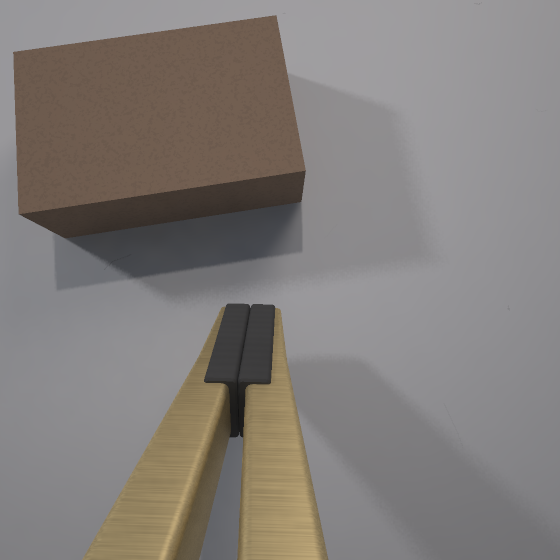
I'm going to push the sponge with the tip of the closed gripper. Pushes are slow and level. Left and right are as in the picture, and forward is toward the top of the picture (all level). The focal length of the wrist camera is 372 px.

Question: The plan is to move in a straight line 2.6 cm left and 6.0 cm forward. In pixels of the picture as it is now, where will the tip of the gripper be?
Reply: (181, 161)

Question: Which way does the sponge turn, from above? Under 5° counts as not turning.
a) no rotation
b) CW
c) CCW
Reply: a

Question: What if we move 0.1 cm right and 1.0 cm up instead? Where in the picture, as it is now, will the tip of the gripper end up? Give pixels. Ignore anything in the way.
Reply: (252, 326)
